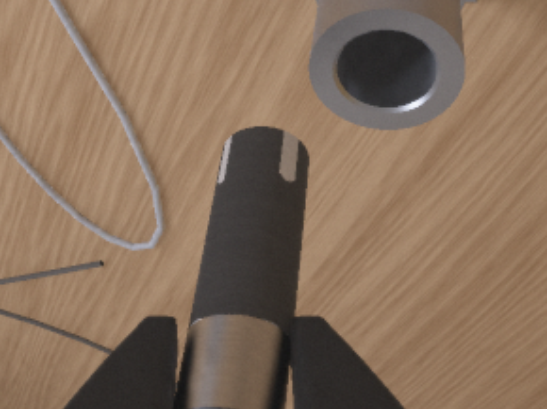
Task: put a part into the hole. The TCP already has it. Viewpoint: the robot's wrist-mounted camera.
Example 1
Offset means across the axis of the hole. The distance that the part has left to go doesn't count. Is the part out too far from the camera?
Yes

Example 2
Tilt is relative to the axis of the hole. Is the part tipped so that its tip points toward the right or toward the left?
Its tip points toward the left.

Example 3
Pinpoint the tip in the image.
(265, 156)

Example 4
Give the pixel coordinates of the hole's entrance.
(386, 72)

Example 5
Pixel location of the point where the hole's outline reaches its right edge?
(436, 78)

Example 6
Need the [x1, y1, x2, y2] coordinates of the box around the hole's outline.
[336, 32, 437, 110]

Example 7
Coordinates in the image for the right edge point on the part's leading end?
(309, 160)

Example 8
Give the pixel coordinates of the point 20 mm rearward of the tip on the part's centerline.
(252, 252)

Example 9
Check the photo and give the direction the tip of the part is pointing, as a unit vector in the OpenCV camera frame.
[0.13, -0.60, 0.79]

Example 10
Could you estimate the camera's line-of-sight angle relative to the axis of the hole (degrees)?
40°

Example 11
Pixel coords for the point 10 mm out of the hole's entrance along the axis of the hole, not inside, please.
(384, 112)

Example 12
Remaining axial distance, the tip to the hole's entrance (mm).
15.8 mm

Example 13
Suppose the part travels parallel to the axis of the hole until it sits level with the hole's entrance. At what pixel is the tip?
(278, 92)
